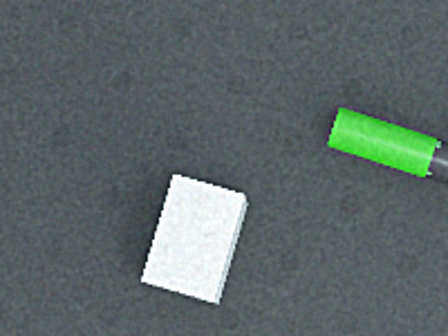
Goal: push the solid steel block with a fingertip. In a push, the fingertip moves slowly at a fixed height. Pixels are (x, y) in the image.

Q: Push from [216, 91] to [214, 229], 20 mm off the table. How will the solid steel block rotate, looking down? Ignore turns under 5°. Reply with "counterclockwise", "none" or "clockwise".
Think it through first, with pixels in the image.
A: In the image, it goes mostly down.
The center of mass is at [196, 241].
The push's line passes right of the center of mass.
Pushing down, right of the center of mass, turns it clockwise.
Answer: clockwise
